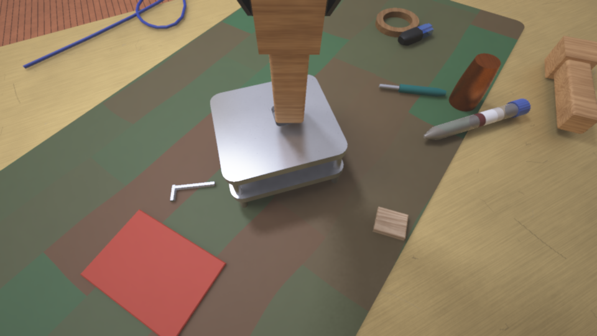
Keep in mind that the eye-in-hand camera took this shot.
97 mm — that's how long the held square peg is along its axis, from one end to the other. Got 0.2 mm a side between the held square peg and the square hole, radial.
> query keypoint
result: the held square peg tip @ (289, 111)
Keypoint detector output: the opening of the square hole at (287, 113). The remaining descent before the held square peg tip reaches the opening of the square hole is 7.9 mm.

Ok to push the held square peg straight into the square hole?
No. Tilt the held square peg's upper end 12.6° away from the viewer, pivoting on its tip. Twist it 15.5° anticlockwise, as seen from its upper end. Move the held square peg 2 mm to the left and 5 mm away from the viewer. Then push it straight in.
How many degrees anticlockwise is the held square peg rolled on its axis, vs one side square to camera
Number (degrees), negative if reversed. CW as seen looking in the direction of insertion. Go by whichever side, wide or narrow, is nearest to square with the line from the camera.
0.0
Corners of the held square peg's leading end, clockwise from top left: (277, 100), (301, 100), (302, 122), (276, 122)
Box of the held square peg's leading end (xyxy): [276, 100, 302, 122]
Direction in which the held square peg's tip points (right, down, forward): [-0.01, 0.35, 0.94]
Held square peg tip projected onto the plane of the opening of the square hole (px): (290, 119)
